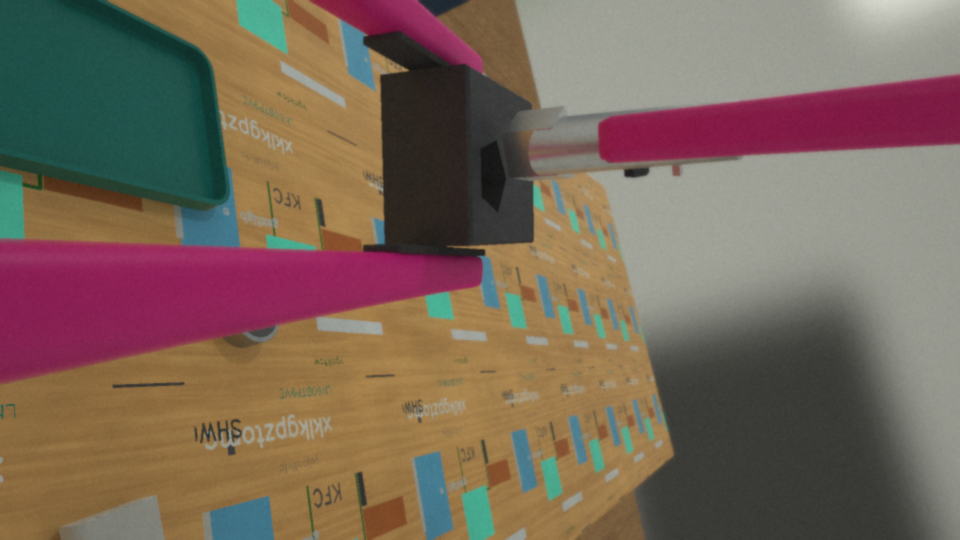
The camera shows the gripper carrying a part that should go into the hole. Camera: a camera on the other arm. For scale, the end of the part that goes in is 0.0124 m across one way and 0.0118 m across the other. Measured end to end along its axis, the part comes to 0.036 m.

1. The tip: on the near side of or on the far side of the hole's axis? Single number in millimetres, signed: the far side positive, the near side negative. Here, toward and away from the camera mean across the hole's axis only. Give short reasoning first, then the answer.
Tip at (517, 149), hole at (492, 175)
Gap along the axis ≈ 3.5 mm
Pushed straight in, it lands at (498, 150)
Its miss has a component of 6.9 px to the far side
Scale that way ≈ 2.04 px/mm
Offset = 6.9 / 2.04 = 3.4 mm
=> 3.4
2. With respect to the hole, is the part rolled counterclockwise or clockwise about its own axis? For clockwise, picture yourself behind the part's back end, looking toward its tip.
Counterclockwise
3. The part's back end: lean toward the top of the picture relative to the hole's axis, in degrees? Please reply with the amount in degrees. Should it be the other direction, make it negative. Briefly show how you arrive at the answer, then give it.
Tip at (517, 149)
10 mm back along its center line: (571, 144)
If it were straight, that would be at (573, 145)
The difference has a component of 0.9 px toward the top of the picture
At about 6.08 px/mm, that's 0.9 / 6.08 = 0.1 mm
Its back end leans asin(0.1 / 10) = 1° that way, so its tip points toward the bottom of the picture
=> 1
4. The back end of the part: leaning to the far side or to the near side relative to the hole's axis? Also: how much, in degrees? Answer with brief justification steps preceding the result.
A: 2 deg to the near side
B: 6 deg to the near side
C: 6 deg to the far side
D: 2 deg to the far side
Tip at (517, 149)
10 mm back along its center line: (571, 144)
If it were straight, that would be at (573, 145)
The difference has a component of 1.4 px to the near side
At about 1.47 px/mm, that's 1.4 / 1.47 = 1.0 mm
Its back end leans asin(1.0 / 10) = 6° that way, so its tip points to the far side
=> B
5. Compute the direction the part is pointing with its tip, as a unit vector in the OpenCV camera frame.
[-0.88, 0.00, 0.47]
